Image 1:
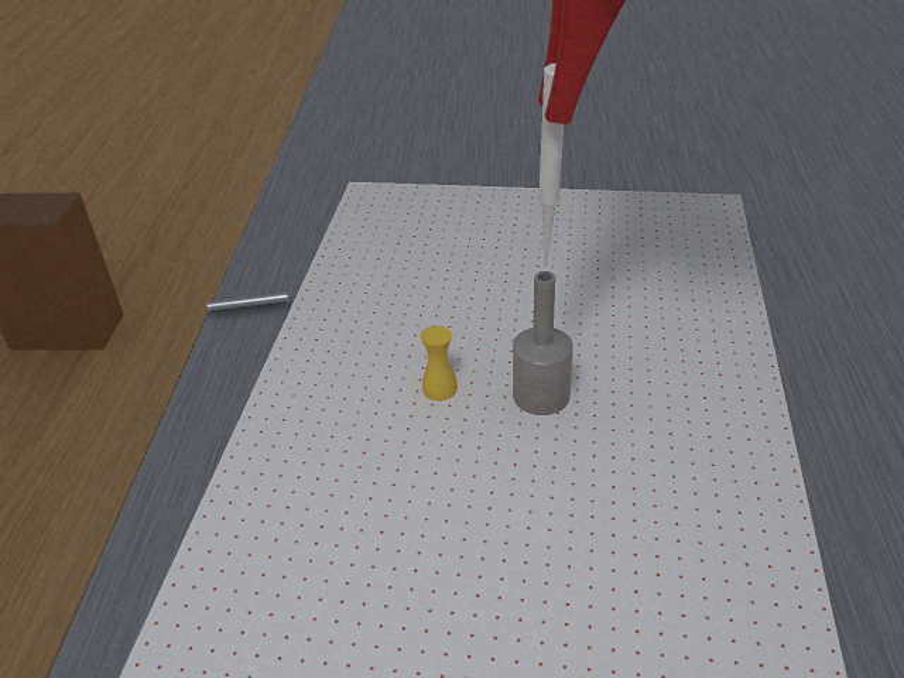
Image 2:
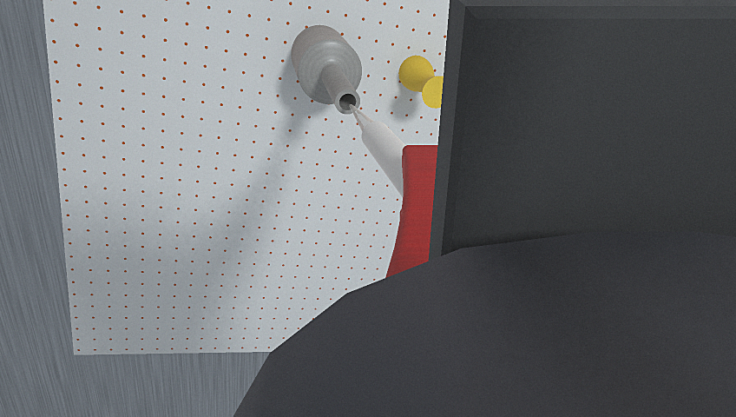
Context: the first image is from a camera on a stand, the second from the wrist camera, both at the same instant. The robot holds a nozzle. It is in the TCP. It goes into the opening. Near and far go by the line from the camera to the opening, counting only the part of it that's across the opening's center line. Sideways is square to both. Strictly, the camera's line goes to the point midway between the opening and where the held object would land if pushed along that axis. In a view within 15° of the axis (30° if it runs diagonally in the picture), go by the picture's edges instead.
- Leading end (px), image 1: (545, 266)
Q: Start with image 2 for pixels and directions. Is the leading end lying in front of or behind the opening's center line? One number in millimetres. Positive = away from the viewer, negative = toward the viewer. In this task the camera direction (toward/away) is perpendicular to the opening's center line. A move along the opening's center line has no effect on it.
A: -0.6
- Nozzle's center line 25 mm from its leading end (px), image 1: (547, 232)
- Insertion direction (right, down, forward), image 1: [0.04, 0.77, 0.63]
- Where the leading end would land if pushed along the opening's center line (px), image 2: (347, 100)
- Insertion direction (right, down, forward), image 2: [-0.23, -0.50, 0.84]
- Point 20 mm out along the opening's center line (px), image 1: (545, 248)
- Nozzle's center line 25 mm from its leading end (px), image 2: (362, 119)
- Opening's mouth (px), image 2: (347, 102)
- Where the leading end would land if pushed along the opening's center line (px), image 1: (545, 277)
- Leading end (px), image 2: (350, 105)
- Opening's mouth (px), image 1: (544, 276)
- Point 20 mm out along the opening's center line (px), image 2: (356, 116)
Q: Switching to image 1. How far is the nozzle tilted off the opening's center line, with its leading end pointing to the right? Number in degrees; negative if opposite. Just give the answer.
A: -1
